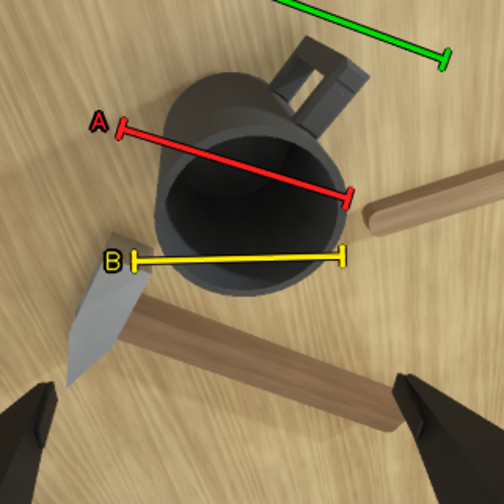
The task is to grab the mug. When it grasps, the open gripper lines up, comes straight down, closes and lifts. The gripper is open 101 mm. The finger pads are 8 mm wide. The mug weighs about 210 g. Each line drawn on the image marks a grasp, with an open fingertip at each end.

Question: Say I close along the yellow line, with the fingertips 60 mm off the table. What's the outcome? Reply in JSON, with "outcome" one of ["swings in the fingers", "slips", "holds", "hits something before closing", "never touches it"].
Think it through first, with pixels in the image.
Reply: Open fingertips: (134, 261) and (342, 256)
Way in: clear.
The fingers overlap it by 34 mm from their tips.
They meet a corner or a slope.
That's too steep for friction to hold.
Answer: {"outcome": "slips"}
